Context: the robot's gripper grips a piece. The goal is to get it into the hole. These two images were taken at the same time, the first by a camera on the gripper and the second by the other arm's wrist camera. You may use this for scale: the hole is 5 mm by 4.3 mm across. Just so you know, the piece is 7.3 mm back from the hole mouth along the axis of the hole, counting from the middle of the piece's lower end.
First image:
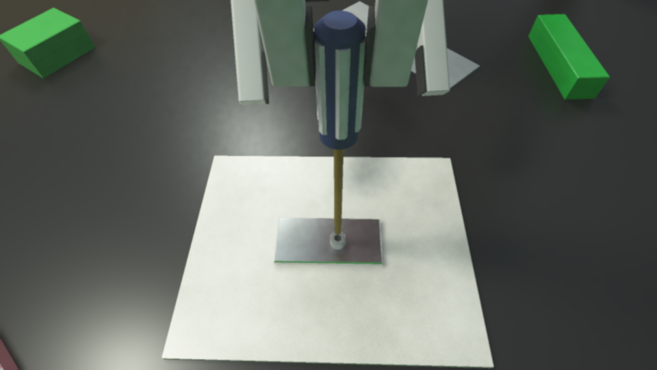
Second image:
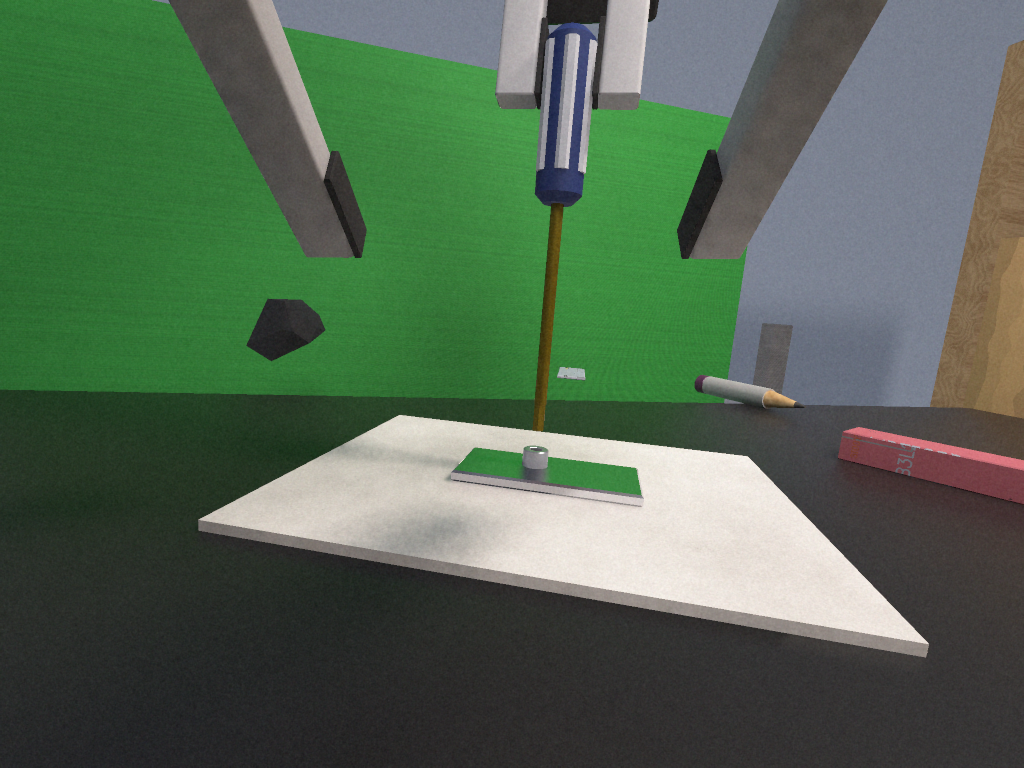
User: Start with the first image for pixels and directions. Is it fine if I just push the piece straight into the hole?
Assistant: Yes. It's lined up and straight, so slide it straight in.
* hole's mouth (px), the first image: (337,237)
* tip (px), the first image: (337,231)
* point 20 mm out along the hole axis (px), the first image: (338,221)
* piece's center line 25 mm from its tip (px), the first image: (338,210)
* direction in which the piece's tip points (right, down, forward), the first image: [0.02, 0.59, 0.81]
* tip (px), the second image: (537,430)
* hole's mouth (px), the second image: (536,448)
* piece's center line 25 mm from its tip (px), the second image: (543,364)
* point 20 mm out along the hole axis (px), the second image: (540,397)
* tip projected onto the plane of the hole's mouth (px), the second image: (536,449)
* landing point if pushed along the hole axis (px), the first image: (337,237)
